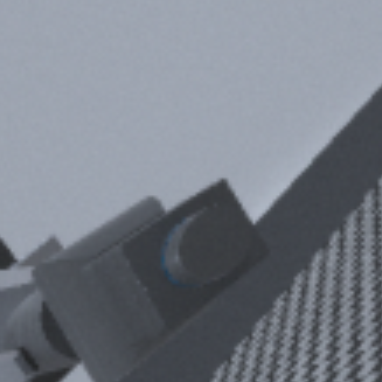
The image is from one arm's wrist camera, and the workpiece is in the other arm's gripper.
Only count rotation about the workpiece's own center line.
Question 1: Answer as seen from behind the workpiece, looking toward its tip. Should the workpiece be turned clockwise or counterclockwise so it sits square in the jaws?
clockwise
